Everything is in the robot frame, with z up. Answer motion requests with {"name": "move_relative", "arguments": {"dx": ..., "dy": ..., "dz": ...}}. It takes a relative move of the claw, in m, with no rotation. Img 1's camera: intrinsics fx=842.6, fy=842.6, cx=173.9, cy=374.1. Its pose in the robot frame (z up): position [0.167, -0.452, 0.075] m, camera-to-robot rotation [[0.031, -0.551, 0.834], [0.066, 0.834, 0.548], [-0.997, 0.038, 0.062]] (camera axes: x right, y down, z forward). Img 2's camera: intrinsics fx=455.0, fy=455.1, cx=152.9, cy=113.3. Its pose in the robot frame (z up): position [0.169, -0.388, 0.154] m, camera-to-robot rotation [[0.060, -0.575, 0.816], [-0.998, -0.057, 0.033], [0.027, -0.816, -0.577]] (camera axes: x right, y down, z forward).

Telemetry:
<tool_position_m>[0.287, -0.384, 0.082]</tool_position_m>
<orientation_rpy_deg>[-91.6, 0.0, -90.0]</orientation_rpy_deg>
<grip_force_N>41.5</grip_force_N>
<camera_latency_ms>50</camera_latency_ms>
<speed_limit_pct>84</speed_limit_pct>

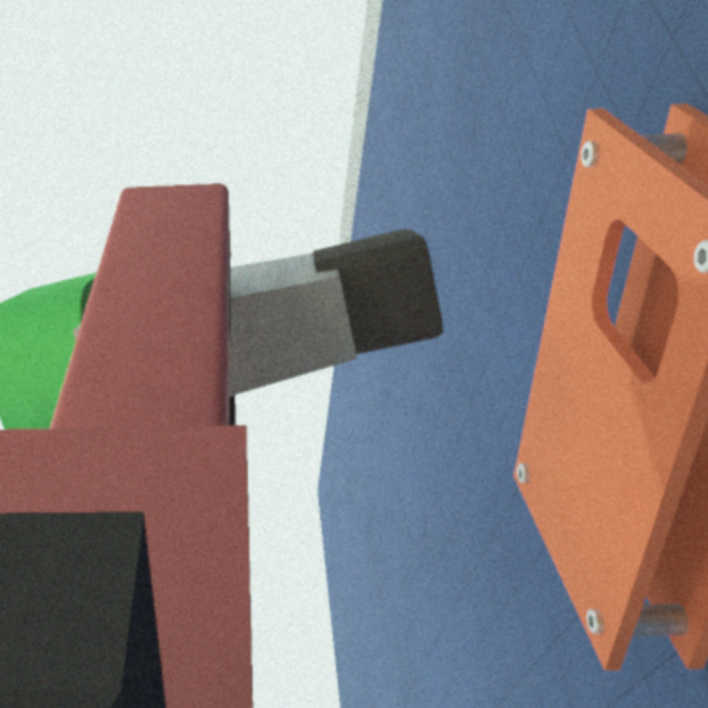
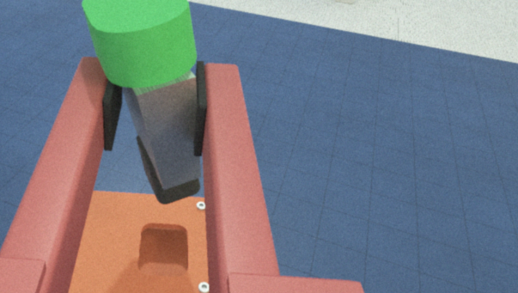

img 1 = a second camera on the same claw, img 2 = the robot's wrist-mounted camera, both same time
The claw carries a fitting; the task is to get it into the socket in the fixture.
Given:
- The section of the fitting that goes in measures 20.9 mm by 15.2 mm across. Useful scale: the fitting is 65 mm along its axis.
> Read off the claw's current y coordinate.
-0.384
